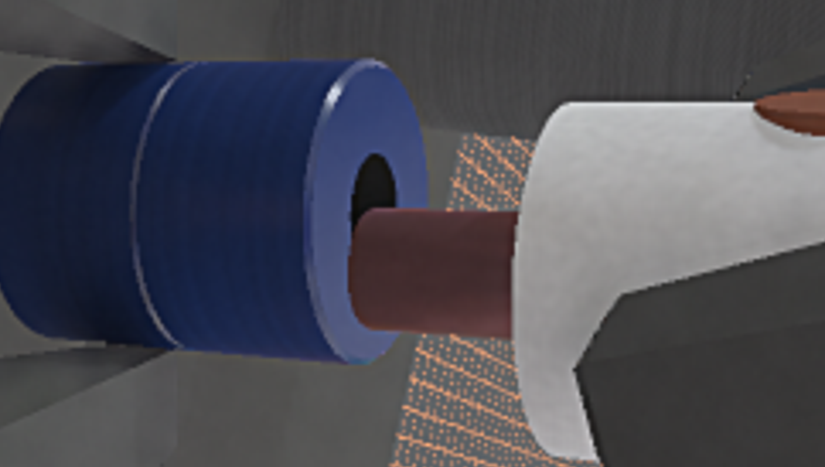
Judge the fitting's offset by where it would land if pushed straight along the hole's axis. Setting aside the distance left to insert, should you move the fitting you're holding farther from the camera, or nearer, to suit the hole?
Farther
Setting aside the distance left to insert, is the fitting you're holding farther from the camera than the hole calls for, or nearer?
Nearer
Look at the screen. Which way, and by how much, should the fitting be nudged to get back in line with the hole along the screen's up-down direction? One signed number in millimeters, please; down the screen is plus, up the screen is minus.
-3.3 mm
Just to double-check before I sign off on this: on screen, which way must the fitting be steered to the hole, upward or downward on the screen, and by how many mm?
Upward, 3.3 mm
